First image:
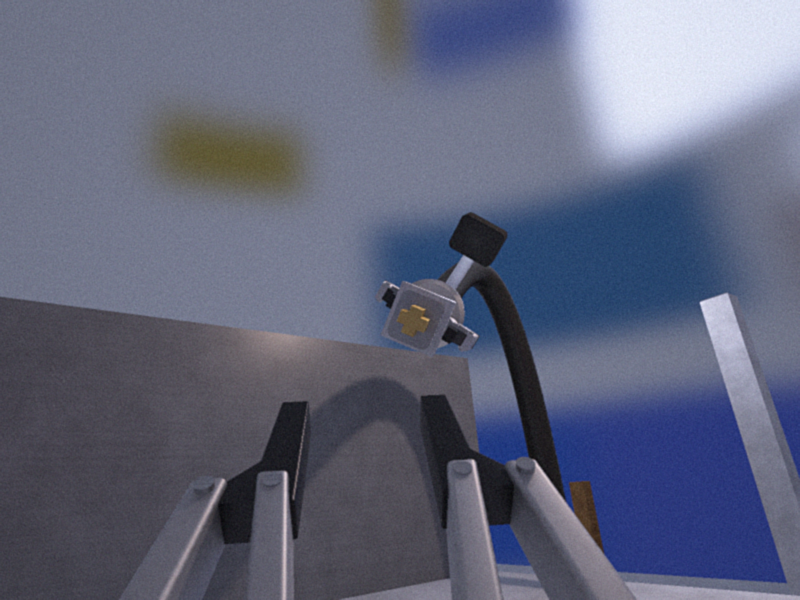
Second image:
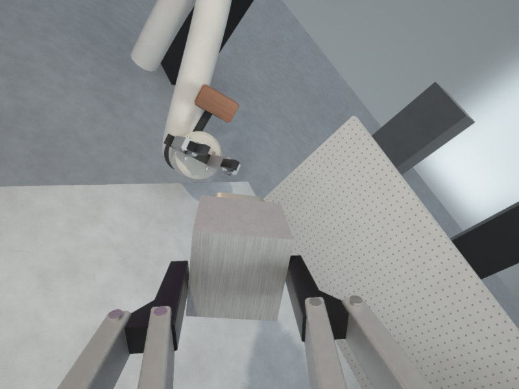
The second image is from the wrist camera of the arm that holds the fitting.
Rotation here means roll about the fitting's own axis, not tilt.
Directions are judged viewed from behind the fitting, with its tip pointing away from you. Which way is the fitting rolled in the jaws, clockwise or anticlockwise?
clockwise

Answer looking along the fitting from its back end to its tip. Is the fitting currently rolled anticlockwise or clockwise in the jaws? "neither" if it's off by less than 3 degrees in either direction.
clockwise
